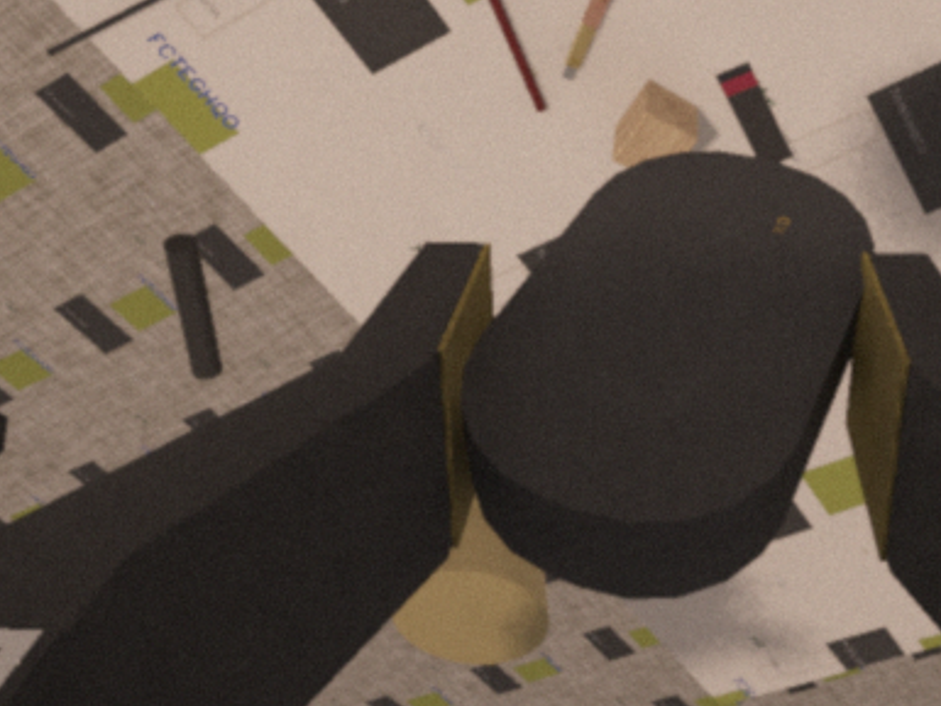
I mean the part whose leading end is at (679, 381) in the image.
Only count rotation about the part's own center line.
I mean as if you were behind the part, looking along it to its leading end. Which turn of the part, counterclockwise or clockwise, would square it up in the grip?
Counterclockwise

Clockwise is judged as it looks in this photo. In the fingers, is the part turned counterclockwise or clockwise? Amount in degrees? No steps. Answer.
22° clockwise

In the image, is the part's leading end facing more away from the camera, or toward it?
Away
